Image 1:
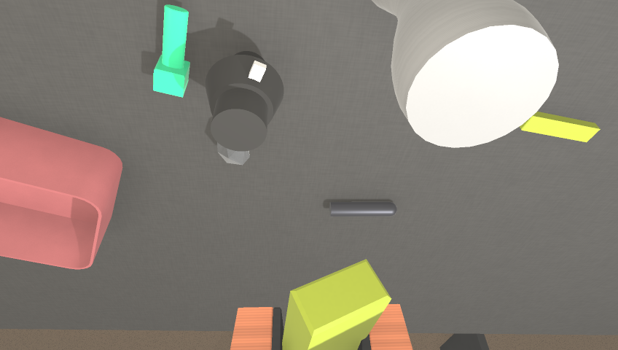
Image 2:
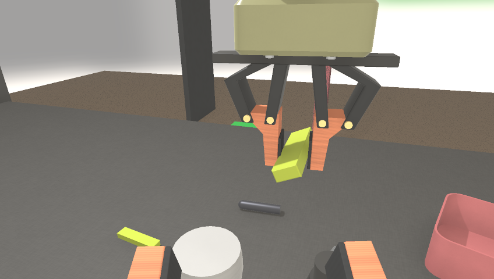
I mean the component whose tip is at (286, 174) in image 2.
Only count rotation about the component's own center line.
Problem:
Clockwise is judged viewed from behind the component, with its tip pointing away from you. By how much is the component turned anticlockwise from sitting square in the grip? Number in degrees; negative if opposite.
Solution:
-24
